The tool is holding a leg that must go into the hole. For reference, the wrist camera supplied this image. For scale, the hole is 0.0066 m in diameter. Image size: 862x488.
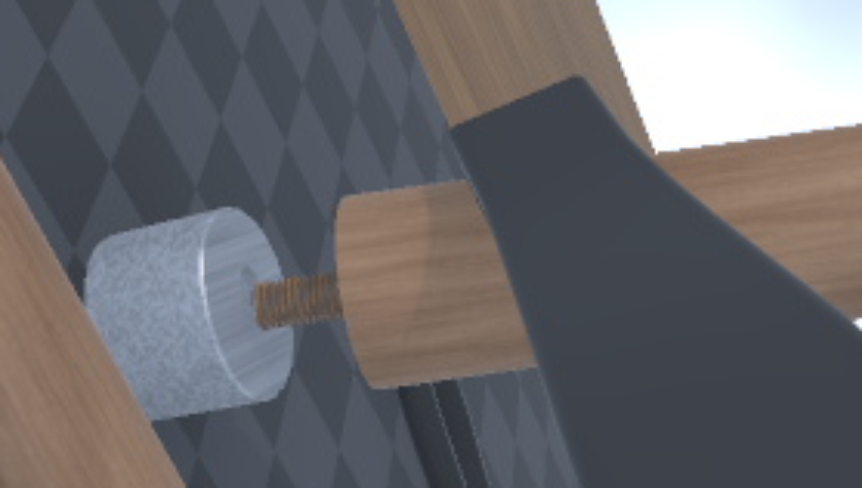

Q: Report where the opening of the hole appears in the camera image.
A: (252, 293)
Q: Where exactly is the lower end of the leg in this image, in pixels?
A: (259, 306)
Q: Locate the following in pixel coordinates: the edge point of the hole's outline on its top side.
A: (246, 266)
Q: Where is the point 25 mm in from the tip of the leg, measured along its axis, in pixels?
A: (466, 277)
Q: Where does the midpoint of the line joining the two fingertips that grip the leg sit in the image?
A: (565, 233)
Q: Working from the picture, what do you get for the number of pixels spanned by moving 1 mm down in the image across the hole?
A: 8.1
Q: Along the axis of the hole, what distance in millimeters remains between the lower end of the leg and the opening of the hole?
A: 1.7 mm
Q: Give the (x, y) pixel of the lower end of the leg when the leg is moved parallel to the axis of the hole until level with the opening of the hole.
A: (246, 309)
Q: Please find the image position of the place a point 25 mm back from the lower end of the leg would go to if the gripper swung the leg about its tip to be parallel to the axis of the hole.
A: (458, 265)
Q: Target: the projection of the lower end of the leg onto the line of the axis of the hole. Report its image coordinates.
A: (264, 290)
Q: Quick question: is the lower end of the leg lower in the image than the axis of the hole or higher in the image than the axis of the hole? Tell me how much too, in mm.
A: 1.8 mm lower
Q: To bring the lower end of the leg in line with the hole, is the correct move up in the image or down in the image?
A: Up
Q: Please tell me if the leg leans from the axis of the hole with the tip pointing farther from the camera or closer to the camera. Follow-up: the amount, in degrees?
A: 7° closer
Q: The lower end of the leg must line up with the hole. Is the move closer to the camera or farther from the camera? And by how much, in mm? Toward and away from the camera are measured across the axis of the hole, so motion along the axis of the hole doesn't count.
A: 2.8 mm farther
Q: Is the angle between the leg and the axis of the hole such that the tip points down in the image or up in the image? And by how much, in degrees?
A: 4° up
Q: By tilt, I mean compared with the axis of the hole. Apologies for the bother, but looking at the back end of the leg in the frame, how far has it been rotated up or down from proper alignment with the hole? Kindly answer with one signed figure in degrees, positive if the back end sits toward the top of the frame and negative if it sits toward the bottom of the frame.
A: -4°
